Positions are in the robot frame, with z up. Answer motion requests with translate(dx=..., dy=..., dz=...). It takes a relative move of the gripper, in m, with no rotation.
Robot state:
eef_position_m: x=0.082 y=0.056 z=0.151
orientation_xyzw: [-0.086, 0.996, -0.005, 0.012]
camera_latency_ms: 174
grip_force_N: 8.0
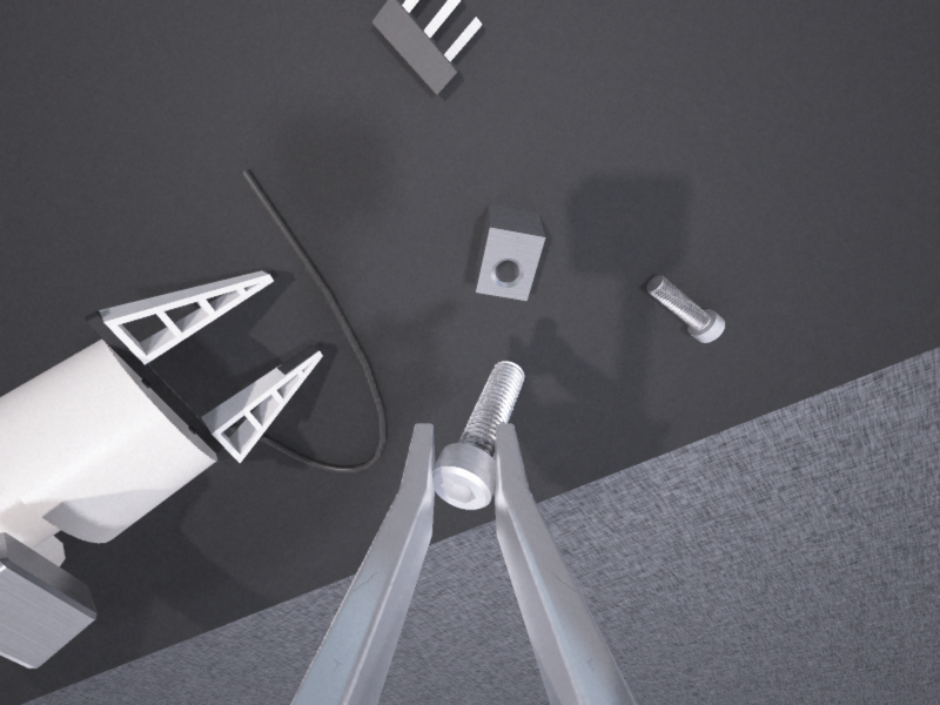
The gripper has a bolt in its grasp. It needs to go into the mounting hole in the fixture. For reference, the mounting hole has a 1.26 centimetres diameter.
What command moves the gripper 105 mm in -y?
translate(dx=0.000, dy=-0.105, dz=0.000)
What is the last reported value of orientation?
[-0.086, 0.996, -0.005, 0.012]
